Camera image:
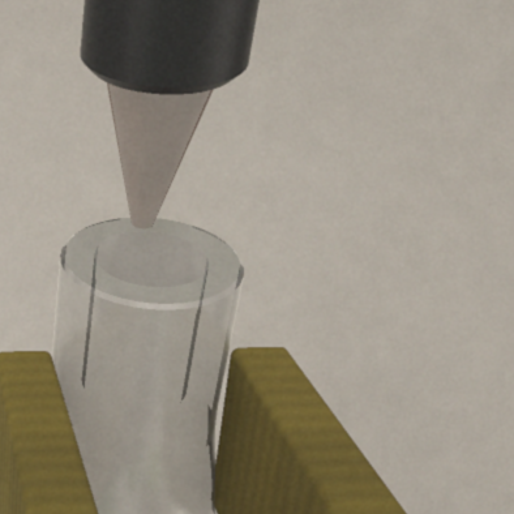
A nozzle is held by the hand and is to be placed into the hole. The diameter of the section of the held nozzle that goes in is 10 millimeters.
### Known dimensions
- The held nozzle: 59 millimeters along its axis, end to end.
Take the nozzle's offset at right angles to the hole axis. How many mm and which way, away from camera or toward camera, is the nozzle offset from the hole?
1.3 mm toward the camera.
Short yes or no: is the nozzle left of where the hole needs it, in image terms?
Yes
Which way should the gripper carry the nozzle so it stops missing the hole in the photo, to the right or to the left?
It should carry it to the right.
